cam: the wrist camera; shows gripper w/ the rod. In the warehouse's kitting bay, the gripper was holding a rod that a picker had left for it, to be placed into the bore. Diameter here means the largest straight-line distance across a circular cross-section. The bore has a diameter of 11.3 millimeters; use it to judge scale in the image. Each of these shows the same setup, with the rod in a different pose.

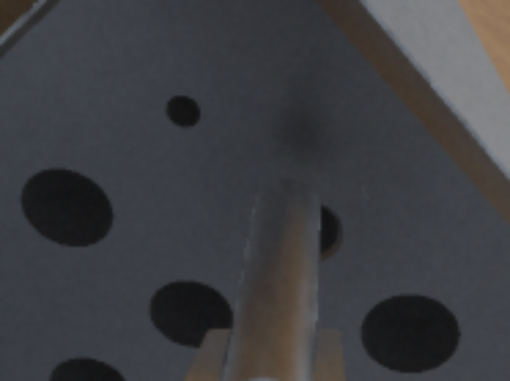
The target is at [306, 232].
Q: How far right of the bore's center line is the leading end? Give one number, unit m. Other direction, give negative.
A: -0.0037
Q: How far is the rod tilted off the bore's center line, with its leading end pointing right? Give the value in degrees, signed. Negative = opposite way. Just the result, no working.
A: -2
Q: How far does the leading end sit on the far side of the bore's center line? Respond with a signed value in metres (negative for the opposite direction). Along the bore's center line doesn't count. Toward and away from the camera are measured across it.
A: -0.0115
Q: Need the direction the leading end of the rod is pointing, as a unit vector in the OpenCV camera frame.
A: [-0.07, -0.56, 0.82]
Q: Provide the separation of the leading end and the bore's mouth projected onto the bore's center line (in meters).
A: 0.0124 m

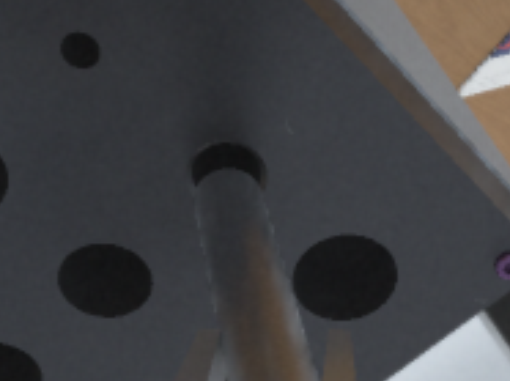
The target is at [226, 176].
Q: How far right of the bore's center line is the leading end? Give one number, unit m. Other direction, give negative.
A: 0.0000
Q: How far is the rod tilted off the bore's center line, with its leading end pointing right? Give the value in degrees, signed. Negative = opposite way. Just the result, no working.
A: -4
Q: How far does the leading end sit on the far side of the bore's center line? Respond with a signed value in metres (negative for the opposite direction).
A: +0.0002
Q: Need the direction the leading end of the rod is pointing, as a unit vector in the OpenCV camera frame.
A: [-0.26, -0.59, 0.76]
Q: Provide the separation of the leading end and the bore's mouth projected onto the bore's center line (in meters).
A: 0.0069 m

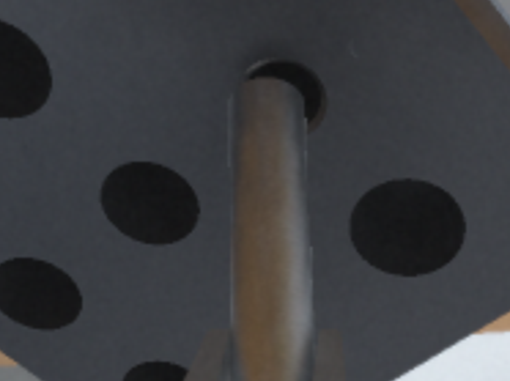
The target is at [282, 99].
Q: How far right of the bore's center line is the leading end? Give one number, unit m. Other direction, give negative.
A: -0.0021
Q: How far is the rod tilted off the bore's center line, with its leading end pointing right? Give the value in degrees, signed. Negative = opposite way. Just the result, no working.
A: -11
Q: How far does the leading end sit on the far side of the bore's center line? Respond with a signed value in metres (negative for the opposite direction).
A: -0.0005
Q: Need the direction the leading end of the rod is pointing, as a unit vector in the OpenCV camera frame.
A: [-0.08, -0.90, 0.42]
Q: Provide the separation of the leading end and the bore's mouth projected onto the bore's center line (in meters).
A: 0.0033 m

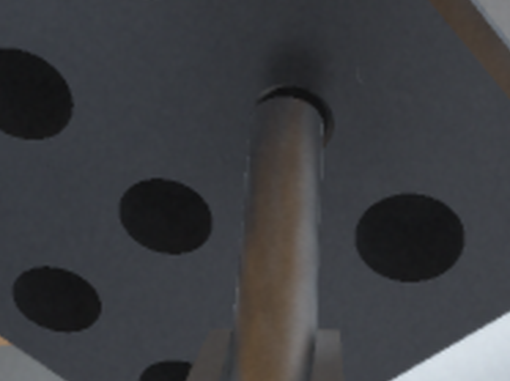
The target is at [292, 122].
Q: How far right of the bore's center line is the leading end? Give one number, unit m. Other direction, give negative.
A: -0.0007
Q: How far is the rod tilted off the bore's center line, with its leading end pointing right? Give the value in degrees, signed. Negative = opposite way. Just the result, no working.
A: -4
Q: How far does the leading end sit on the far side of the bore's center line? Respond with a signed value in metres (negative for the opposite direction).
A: -0.0039
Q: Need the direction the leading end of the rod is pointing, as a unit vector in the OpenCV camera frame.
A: [-0.03, -0.85, 0.53]
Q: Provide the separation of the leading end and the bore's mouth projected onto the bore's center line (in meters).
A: 0.0072 m

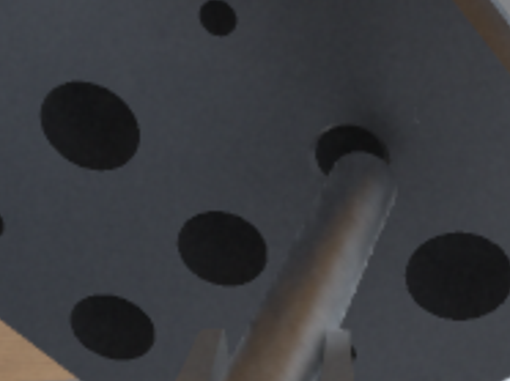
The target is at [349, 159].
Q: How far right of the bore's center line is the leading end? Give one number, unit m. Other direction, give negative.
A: +0.0030
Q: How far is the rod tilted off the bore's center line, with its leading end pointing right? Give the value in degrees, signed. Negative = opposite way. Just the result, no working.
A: +9
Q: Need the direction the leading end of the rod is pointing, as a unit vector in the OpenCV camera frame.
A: [0.20, -0.66, 0.73]
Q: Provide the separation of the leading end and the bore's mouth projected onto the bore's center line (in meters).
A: 0.0065 m

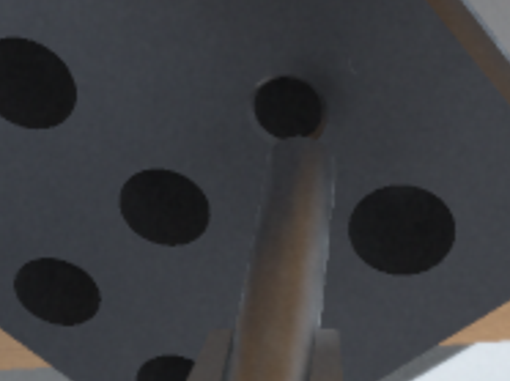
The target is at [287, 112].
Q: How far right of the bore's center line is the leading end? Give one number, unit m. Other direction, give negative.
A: +0.0038
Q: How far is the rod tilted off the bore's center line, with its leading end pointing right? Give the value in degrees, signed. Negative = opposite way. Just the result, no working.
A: -1
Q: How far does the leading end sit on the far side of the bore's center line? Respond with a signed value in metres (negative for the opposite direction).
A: +0.0020
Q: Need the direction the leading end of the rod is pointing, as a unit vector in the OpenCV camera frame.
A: [0.00, -0.72, 0.69]
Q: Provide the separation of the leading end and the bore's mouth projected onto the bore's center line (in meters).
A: 0.0121 m

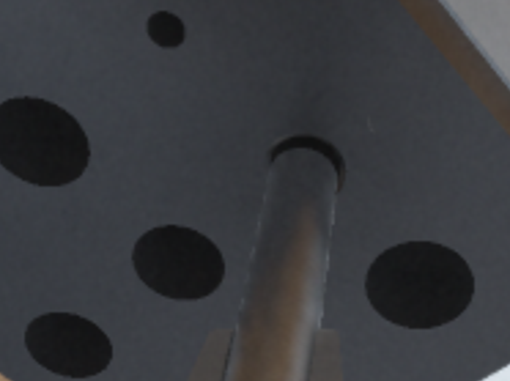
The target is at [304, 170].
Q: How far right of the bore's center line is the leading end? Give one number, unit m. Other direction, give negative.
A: 0.0000
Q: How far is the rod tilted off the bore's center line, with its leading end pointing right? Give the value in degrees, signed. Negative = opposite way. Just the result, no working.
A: 0
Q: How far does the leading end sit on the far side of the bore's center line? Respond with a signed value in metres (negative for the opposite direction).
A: 0.0000
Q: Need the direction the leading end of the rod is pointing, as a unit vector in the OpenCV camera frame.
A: [0.00, -0.68, 0.74]
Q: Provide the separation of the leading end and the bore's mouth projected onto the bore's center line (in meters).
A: 0.0026 m

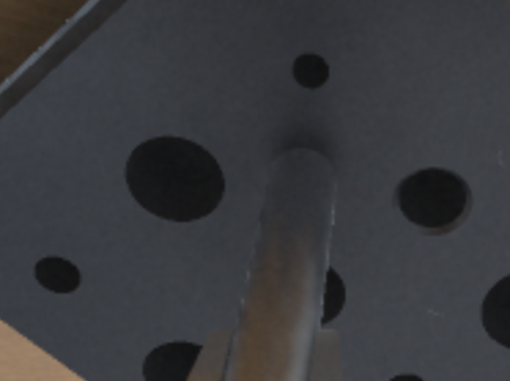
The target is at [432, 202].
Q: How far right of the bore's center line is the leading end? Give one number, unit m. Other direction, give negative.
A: -0.0209
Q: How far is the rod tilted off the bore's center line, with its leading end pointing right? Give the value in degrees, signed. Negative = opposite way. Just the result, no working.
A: +2
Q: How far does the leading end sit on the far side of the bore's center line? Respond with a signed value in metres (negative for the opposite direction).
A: -0.0051
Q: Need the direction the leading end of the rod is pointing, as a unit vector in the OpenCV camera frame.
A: [0.00, -0.68, 0.74]
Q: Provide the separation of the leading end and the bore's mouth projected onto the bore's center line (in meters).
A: 0.0028 m
